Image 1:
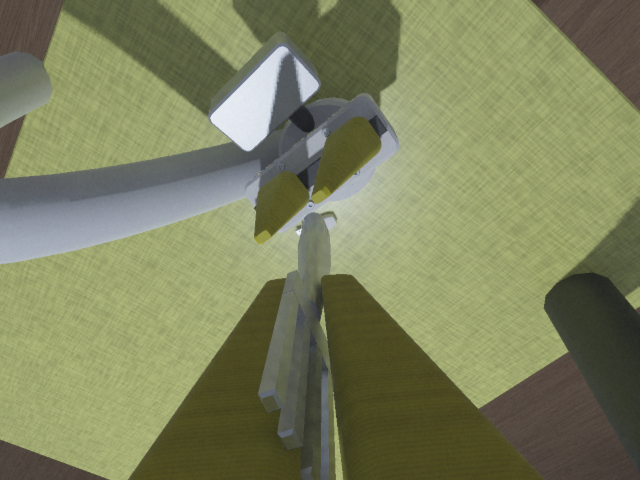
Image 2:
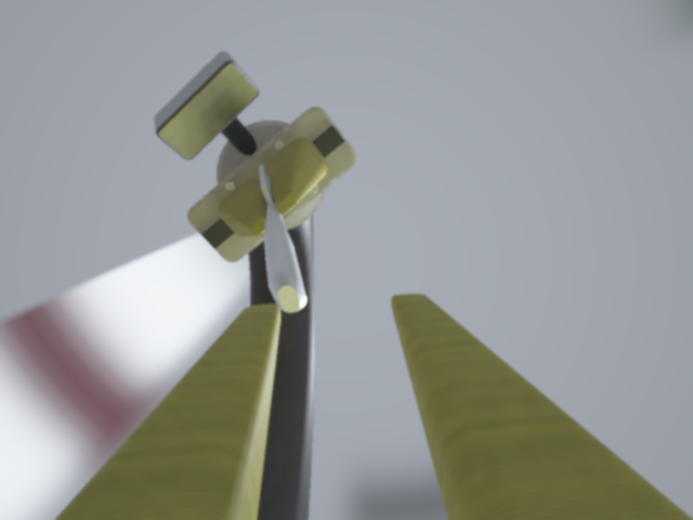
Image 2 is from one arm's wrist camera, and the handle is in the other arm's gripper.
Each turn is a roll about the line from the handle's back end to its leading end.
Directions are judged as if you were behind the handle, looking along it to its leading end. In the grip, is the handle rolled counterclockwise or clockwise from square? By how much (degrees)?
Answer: 18 degrees counterclockwise
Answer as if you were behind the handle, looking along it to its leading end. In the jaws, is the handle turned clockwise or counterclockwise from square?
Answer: counterclockwise
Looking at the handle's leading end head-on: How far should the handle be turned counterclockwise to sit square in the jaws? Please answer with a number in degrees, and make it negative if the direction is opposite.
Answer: 18
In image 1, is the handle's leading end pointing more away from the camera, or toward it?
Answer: away
